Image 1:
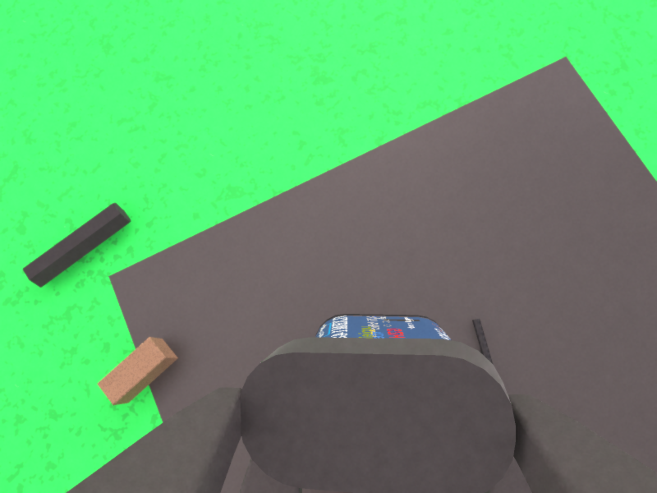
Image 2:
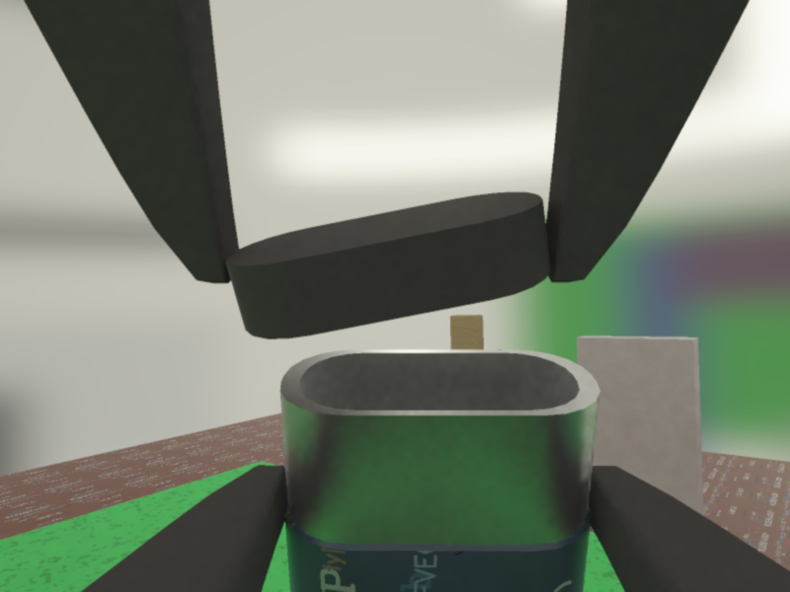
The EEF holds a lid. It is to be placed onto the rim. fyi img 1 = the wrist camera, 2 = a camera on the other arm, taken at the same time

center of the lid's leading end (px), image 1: [376, 400]
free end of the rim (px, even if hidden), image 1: [401, 430]
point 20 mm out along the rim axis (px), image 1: [411, 471]
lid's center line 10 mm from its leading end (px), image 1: [370, 418]
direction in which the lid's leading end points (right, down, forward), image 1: [0.22, -0.07, 0.97]
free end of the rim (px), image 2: [437, 378]
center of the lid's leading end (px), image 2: [396, 293]
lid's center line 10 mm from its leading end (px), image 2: [386, 242]
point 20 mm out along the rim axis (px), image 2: [439, 267]
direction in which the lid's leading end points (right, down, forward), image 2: [0.19, 0.94, 0.29]
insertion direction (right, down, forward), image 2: [0.01, 0.96, 0.29]
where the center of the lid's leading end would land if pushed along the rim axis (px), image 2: [396, 351]
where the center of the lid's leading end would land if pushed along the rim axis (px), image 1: [373, 383]

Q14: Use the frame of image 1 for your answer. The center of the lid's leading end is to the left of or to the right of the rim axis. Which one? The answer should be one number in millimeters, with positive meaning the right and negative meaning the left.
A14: -4.5

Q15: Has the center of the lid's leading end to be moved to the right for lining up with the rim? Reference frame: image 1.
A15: yes

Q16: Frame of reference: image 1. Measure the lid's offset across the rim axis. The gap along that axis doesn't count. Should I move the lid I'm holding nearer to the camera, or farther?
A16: I should move it farther.

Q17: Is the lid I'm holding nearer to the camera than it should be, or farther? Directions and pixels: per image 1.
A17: It's nearer than it should be.

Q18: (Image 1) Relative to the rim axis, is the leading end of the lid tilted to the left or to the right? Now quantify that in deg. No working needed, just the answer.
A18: 10° right

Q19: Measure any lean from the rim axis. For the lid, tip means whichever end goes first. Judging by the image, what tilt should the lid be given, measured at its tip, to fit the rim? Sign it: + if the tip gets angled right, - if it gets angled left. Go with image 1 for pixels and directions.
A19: -10°

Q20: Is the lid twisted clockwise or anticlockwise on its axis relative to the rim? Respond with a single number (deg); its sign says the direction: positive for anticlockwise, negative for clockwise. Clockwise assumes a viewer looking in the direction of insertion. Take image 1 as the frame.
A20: 3

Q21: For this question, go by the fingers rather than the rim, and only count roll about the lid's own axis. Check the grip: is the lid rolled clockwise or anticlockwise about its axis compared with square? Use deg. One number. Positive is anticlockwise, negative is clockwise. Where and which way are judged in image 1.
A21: 3

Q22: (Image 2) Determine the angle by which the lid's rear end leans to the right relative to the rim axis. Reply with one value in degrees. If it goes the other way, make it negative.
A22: -10

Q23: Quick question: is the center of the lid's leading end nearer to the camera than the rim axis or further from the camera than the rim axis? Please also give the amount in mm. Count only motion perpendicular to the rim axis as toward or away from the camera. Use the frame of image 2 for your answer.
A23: 12.3 mm further

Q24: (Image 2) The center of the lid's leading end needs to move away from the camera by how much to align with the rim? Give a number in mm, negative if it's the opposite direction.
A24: -12.3
